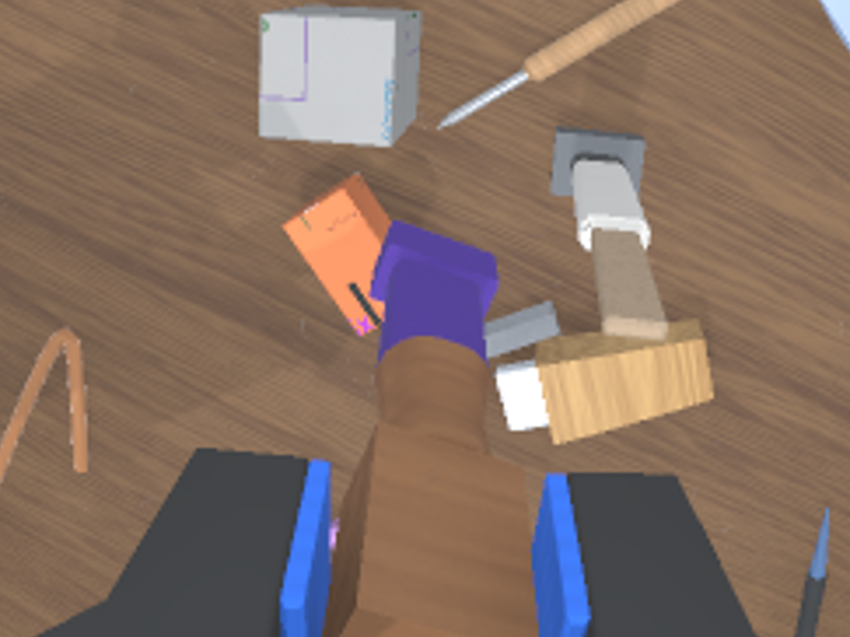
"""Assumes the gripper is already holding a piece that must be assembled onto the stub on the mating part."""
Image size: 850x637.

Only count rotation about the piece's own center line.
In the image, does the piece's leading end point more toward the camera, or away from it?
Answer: away
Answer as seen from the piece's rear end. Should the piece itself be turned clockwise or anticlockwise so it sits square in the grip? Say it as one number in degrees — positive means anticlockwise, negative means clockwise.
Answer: 18
